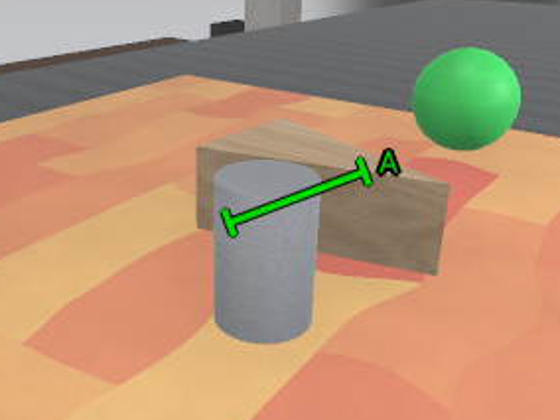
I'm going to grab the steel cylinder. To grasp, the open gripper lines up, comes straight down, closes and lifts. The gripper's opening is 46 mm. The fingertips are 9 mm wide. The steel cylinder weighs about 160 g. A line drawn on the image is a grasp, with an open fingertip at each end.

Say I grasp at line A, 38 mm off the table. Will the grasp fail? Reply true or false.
true
